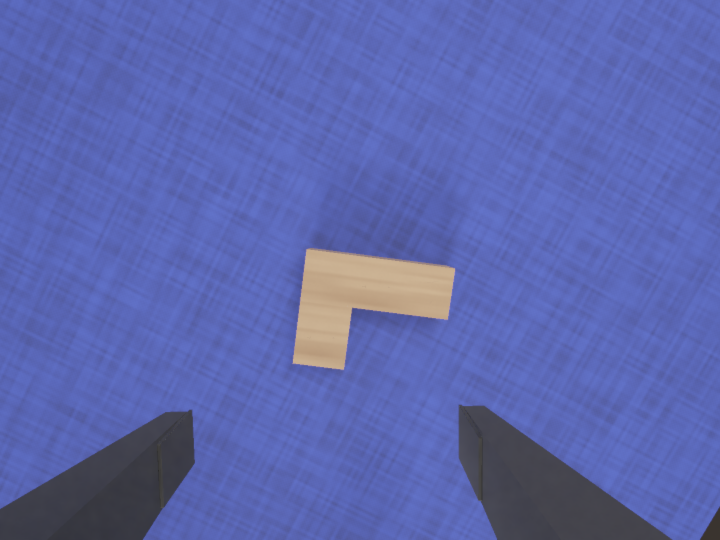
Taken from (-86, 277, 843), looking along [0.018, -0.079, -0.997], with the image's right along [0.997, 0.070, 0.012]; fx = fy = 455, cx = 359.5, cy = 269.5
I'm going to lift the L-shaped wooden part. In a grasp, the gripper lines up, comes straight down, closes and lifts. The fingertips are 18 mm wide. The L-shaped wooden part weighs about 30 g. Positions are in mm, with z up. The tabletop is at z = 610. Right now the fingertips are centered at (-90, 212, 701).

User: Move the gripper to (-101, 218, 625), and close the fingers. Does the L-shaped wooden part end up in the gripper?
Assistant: Yes

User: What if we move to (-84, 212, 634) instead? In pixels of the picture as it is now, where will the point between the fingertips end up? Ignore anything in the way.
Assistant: (349, 372)

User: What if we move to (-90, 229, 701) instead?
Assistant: (330, 381)

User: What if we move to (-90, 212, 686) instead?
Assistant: (329, 415)

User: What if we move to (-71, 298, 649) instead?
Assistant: (393, 185)
